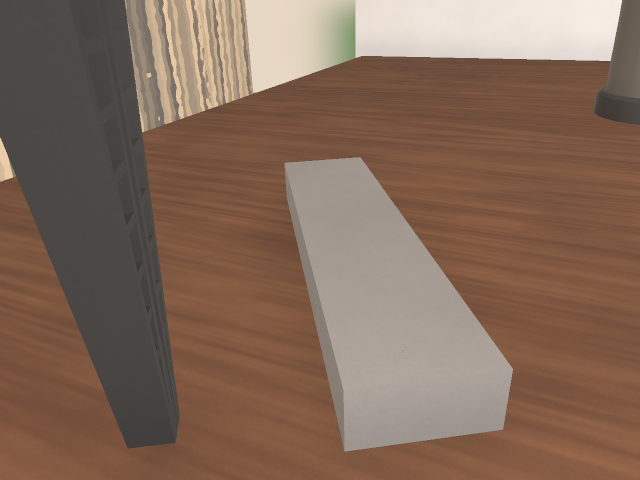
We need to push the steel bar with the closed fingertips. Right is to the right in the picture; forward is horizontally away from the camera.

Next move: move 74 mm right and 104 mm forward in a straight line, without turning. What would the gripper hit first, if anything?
The steel bar
